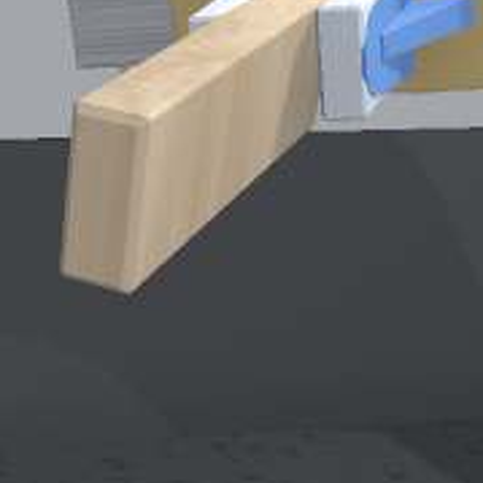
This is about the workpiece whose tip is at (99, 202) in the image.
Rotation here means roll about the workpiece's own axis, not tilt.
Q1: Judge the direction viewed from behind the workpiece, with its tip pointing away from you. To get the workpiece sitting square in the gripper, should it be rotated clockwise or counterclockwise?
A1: Clockwise
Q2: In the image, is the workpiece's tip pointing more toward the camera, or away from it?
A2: Toward
